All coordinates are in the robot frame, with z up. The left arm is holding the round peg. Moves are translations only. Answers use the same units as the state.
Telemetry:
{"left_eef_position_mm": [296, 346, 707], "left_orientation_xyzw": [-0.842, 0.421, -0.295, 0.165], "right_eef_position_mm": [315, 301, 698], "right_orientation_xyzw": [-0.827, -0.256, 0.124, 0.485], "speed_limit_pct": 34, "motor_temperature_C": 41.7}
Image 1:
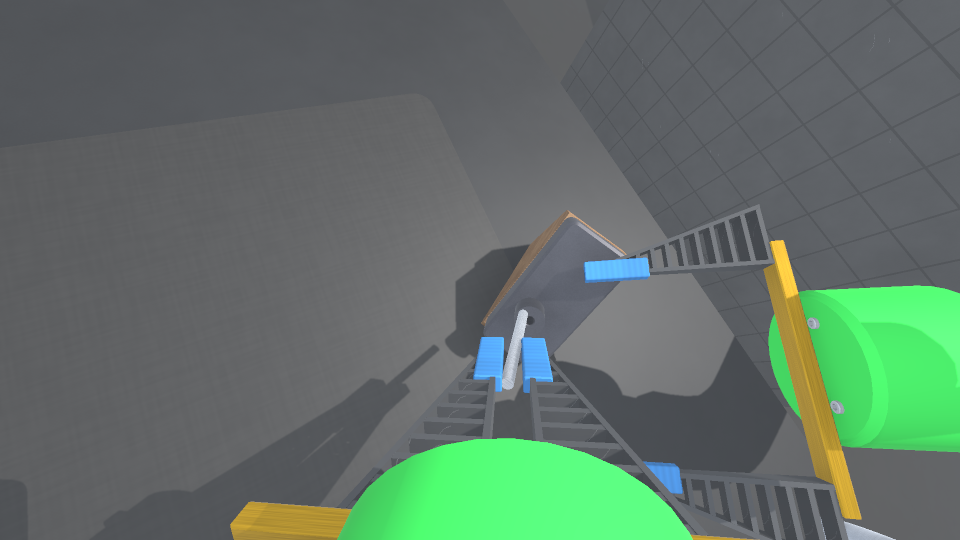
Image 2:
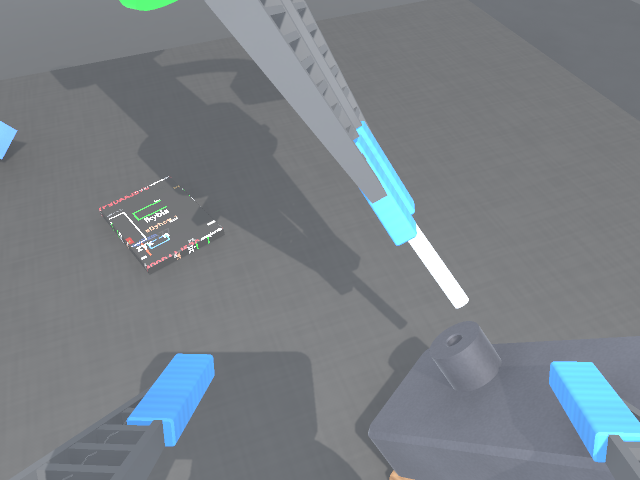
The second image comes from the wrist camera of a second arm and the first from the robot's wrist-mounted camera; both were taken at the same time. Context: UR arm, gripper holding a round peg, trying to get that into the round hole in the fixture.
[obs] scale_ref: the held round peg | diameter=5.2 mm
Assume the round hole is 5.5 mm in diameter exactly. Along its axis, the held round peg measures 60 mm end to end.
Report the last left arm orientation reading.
[-0.842, 0.421, -0.295, 0.165]

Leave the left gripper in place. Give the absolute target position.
[296, 346, 707]
